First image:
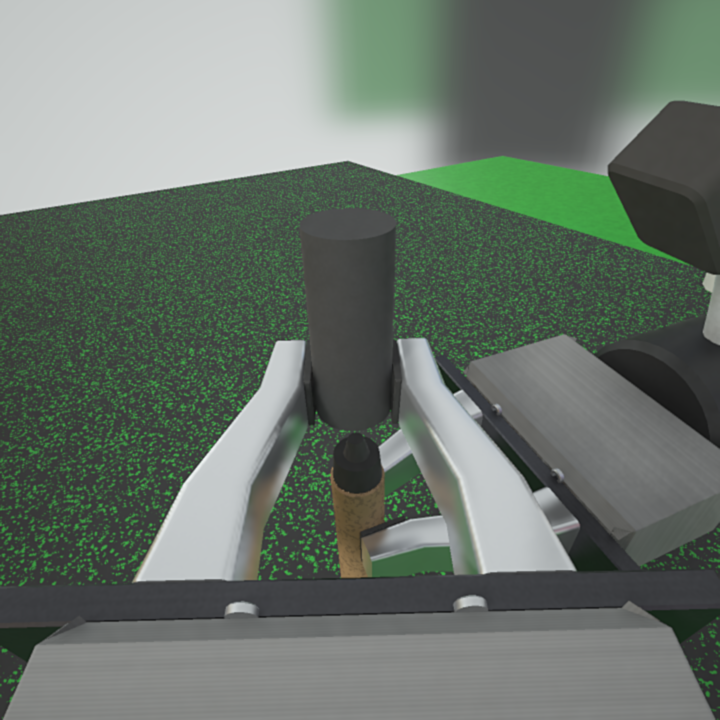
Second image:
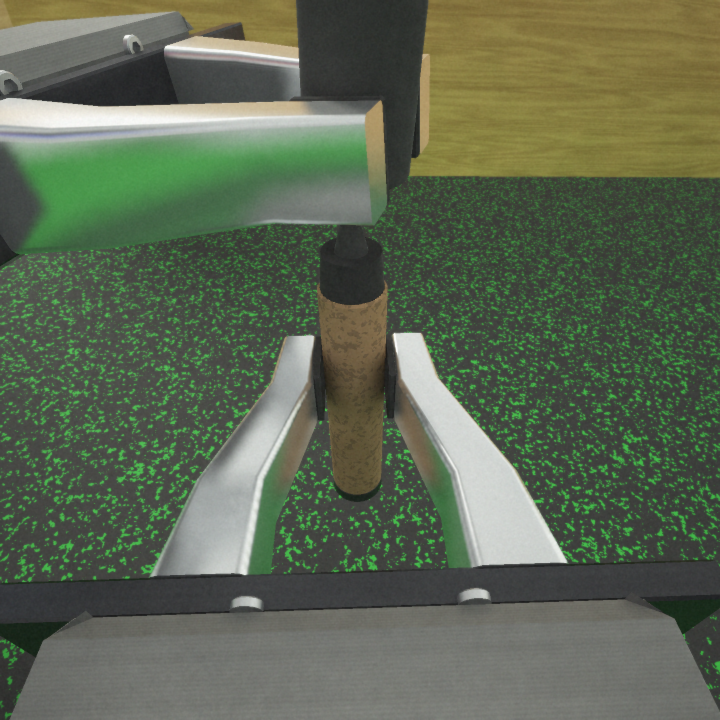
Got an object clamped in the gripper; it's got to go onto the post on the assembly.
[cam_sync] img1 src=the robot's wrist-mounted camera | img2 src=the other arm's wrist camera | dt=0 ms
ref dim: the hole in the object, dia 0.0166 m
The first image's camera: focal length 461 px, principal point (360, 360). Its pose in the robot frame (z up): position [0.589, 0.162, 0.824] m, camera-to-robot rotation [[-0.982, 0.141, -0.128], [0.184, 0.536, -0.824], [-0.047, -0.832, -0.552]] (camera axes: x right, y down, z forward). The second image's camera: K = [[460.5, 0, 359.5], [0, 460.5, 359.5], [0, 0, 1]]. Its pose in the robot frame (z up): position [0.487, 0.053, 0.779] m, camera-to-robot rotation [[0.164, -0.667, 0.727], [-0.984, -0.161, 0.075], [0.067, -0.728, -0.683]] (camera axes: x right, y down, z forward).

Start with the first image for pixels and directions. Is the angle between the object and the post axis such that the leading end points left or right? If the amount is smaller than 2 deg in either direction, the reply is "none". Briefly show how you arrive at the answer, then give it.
Leading end at (353, 405)
30 mm back along its center line: (350, 307)
If it were straight, that would be at (348, 310)
The difference has a component of 1.9 px right
At about 4.33 px/mm, that's 1.9 / 4.33 = 0.4 mm
Its rear end leans asin(0.4 / 30) = 1° that way, so its leading end points left
Final answer: none
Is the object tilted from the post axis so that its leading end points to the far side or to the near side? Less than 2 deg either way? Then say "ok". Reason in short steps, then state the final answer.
If it were straight, the object would be seen about 46° from end-on
It's seen about 49° from end-on
Its rear end leans 49 - 46 = 3° to the far side, so its leading end points to the near side
Final answer: Near side
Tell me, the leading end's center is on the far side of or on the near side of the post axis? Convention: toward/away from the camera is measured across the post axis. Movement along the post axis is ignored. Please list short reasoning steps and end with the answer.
The first image: leading end at (353, 405), post at (355, 438)
The second image: leading end at (357, 170), post at (350, 224)
Let g be the gap along the axis, d the offset away from the first image's camera, and s the offset to the right in the first image
s ≈ -0.2 mm
In the first image it looks 8.6 mm out along the axis: 0.67 g + 0.74 d = 8.6
In the second image it looks 9.8 mm out along the axis: 0.9 g - 0.15 d - 0.42 s = 9.8
Solving: g = 11.1 mm, d = 1.6 mm
Final answer: Far side
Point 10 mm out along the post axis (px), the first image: (354, 412)
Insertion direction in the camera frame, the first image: [0.03, 0.79, 0.61]
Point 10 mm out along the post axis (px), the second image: (349, 176)
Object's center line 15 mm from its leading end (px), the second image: (359, 82)
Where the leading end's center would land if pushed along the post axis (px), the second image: (357, 224)
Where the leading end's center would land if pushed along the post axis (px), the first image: (354, 434)
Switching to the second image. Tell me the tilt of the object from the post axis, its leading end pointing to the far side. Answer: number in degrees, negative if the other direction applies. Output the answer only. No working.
2
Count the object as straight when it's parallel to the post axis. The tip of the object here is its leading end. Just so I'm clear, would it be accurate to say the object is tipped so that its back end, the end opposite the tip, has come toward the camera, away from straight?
Yes
